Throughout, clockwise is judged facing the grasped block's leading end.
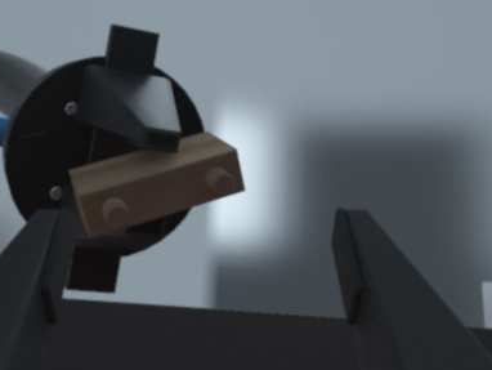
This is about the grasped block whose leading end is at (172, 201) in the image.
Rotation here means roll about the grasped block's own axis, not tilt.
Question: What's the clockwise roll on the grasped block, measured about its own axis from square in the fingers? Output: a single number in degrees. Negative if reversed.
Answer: -24.1
